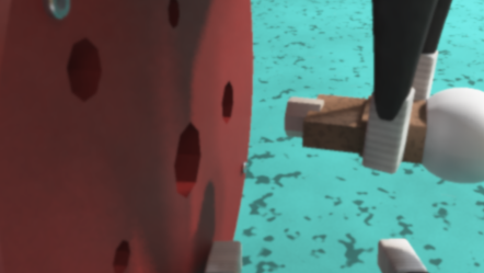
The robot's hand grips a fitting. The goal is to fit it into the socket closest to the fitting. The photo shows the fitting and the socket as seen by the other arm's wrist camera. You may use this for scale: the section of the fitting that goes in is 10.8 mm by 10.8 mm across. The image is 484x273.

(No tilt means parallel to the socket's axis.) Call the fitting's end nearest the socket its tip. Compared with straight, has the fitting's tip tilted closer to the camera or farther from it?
Farther from the camera.
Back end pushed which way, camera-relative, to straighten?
Away from the camera.
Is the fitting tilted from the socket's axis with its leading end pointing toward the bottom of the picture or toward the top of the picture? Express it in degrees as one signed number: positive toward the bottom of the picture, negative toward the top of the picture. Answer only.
-2
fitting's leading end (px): [288, 116]
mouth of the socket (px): [227, 102]
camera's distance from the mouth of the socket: 15.2 cm
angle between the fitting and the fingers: 88 deg
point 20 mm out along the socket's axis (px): [292, 107]
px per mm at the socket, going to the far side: 0.9
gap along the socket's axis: 19.3 mm
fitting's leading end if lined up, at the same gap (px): [290, 107]
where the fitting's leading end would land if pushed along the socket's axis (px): [225, 111]
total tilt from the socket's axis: 4 deg
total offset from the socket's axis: 3.6 mm
